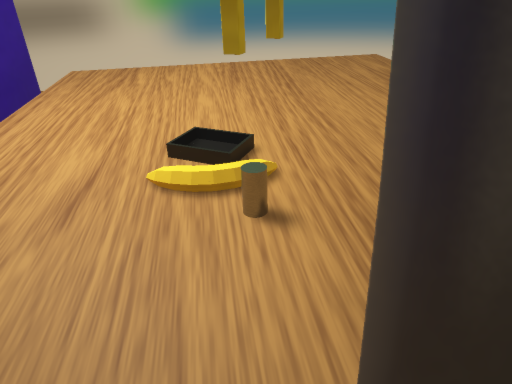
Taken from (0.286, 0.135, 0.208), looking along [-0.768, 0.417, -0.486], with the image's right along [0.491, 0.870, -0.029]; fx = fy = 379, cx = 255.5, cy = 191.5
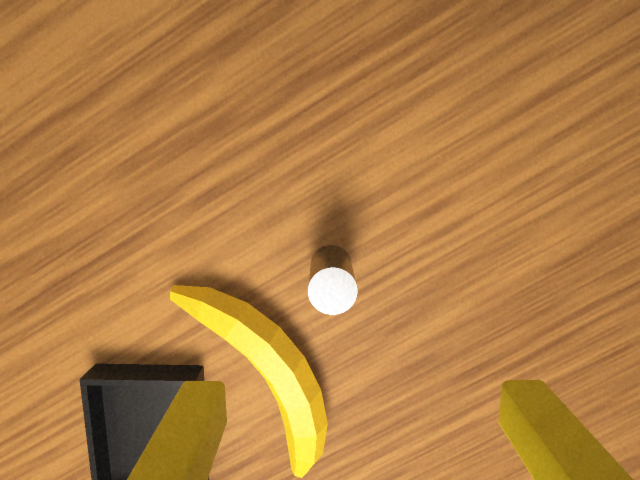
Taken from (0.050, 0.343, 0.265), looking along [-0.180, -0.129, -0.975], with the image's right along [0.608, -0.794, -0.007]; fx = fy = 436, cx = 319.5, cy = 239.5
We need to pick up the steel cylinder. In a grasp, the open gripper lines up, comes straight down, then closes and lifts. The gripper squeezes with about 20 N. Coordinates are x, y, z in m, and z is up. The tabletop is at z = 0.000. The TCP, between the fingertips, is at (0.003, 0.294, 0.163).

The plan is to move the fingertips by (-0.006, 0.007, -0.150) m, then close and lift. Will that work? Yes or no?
Yes

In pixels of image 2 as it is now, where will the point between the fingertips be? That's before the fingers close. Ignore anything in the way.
(324, 257)

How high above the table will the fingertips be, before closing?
0.013 m

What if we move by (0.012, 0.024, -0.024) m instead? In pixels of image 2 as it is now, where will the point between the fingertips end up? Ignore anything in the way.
(317, 287)

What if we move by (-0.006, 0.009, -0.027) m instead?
(321, 352)

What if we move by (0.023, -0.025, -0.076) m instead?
(425, 294)

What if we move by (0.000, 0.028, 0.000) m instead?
(276, 343)

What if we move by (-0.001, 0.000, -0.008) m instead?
(356, 389)

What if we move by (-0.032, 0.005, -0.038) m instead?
(286, 395)

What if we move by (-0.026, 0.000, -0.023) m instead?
(305, 420)

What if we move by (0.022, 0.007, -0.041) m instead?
(376, 278)
